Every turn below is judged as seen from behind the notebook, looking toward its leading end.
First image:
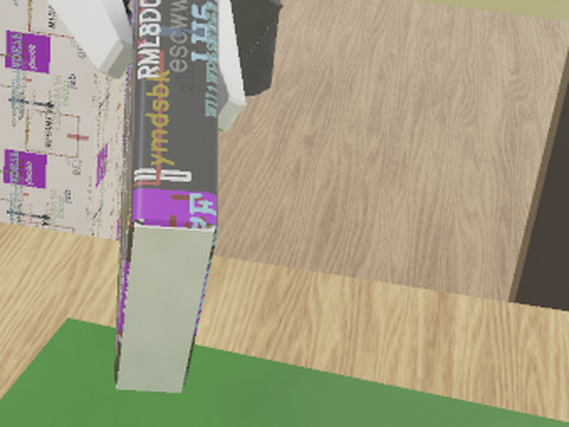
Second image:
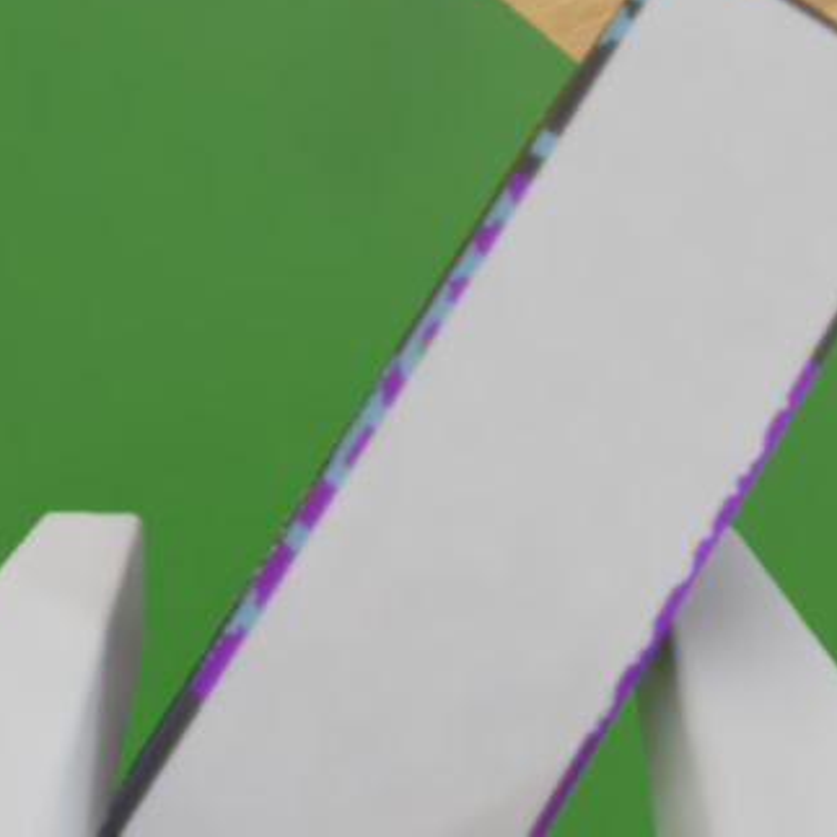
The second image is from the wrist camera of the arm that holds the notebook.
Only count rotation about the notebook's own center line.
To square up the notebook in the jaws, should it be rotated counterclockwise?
Yes
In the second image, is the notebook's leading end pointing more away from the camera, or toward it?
Away
